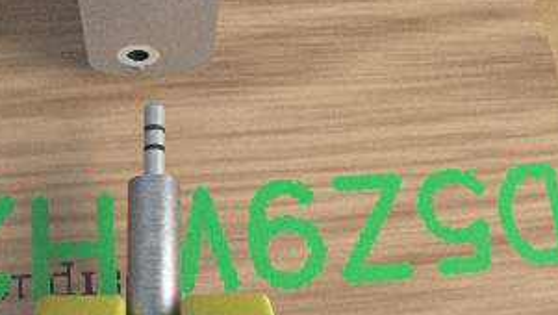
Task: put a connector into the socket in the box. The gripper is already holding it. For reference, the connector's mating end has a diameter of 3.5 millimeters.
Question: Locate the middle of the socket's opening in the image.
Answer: (138,55)
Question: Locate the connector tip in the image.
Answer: (154,106)
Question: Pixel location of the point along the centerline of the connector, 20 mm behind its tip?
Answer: (154,218)
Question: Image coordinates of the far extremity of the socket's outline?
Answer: (138,61)
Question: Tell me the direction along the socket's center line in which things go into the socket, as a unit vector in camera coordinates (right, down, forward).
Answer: [0.00, -0.93, 0.36]
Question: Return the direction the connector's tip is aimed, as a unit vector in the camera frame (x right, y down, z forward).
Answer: [0.01, -0.93, 0.37]
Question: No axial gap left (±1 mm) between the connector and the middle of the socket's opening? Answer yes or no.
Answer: No
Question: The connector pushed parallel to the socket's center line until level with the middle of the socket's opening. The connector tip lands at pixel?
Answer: (153,49)
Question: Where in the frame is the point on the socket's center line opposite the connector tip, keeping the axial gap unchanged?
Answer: (138,111)
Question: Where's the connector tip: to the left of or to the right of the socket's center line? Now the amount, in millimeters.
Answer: Right, 3 mm
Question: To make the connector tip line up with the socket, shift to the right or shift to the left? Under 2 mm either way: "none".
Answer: Left
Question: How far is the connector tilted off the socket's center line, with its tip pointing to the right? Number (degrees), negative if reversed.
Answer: 1
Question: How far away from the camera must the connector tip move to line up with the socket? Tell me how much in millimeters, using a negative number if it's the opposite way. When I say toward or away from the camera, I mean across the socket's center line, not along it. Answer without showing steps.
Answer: 2
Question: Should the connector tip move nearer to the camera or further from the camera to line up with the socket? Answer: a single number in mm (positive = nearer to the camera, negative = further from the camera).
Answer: -2
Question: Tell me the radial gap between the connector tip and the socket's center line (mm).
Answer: 4 mm
